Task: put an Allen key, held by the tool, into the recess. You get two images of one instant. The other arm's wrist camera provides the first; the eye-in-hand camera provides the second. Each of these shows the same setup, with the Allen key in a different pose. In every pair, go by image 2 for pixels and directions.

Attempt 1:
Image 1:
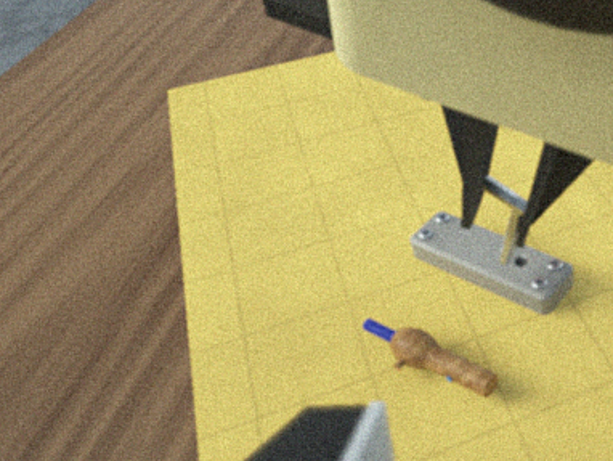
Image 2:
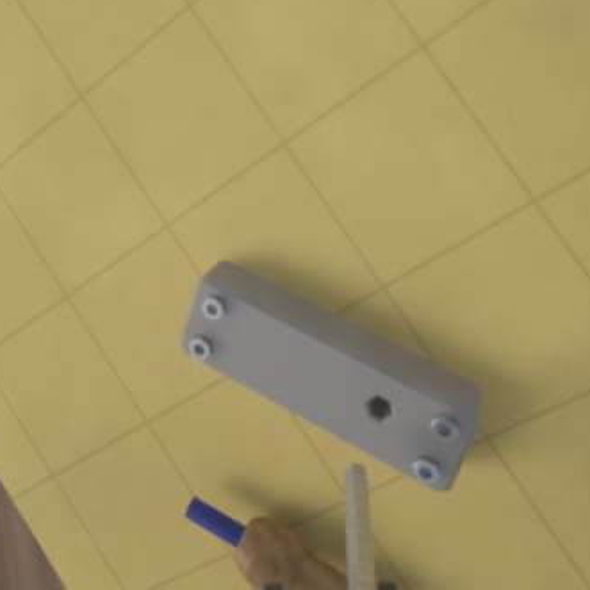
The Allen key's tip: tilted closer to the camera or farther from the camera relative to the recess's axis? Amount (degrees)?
9° closer

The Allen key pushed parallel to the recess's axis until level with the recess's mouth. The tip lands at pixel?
(364, 442)

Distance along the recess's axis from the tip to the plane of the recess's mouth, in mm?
7 mm

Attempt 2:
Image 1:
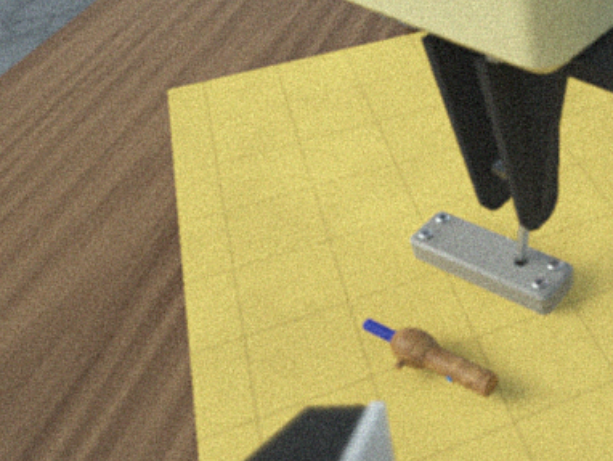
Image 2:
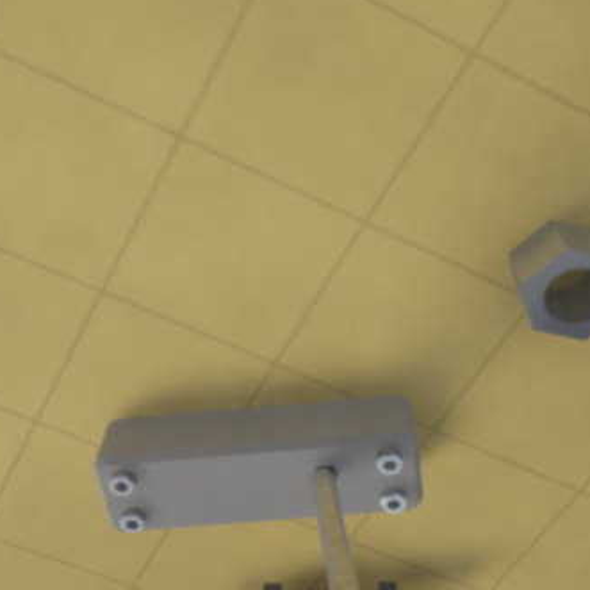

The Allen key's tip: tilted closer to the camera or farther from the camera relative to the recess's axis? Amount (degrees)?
1° farther

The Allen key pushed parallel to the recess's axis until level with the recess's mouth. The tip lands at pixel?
(321, 472)

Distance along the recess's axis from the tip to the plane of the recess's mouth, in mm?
1 mm
